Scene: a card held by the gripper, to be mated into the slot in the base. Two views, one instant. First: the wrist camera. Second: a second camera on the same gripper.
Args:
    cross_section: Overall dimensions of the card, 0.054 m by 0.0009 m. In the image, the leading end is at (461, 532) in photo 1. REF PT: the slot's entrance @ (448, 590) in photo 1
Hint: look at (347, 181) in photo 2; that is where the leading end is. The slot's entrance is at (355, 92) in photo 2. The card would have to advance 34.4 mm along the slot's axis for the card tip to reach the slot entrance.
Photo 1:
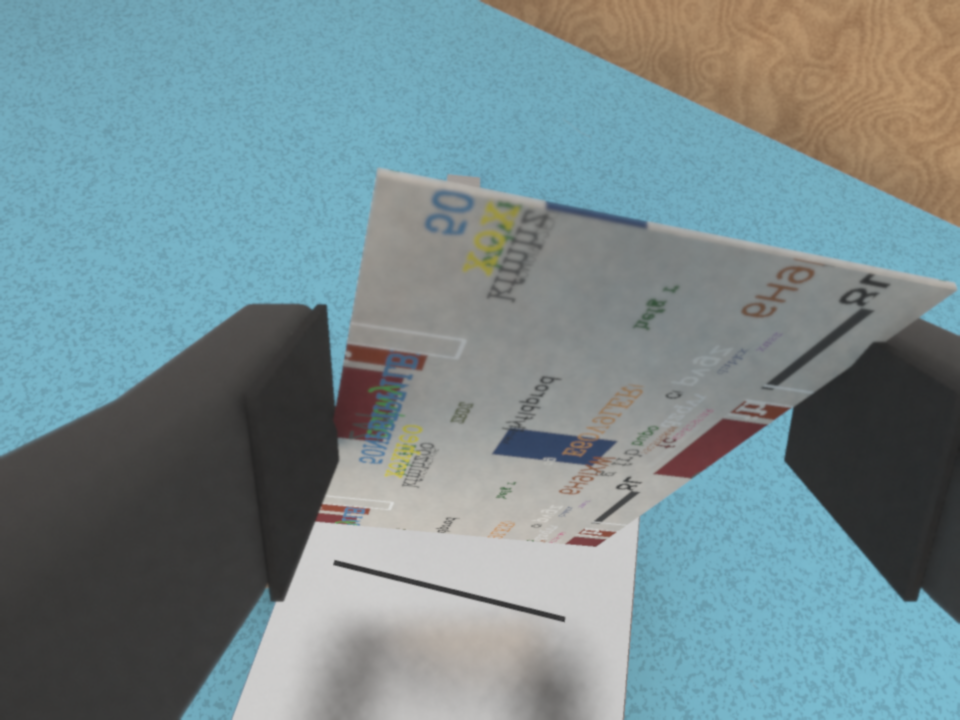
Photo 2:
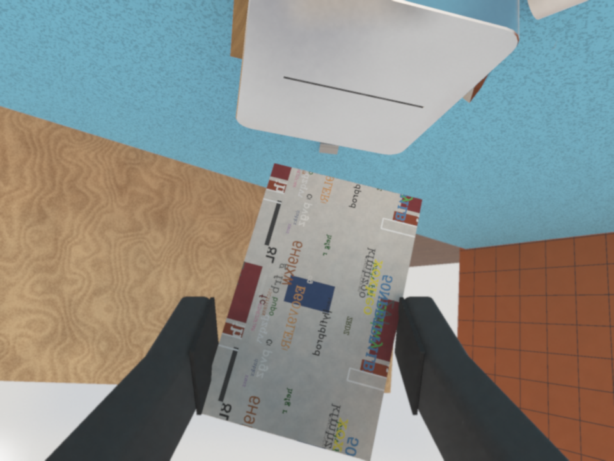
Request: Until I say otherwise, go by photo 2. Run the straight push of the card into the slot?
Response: No. Swing the card's rear end 8° right and 3° farther from the camera, pivoting on its leading end. Twist it 12° clockwise, as seen from its rear end. Move the card 1.2 mm closer to the camera. Then guide it straight in.
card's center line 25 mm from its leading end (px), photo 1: (498, 486)
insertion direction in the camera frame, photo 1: [-0.11, 0.56, 0.82]
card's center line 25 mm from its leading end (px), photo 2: (330, 247)
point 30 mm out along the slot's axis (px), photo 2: (348, 168)
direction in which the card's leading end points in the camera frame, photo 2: [0.25, -0.93, 0.27]
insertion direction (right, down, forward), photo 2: [0.11, -0.97, 0.23]
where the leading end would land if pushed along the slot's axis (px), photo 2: (355, 94)
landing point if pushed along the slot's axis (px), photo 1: (448, 585)

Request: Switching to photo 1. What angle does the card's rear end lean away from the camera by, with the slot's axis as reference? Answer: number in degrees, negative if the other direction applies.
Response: -1

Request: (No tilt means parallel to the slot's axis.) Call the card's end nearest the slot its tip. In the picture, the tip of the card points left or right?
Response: left

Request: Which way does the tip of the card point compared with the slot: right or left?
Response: Left
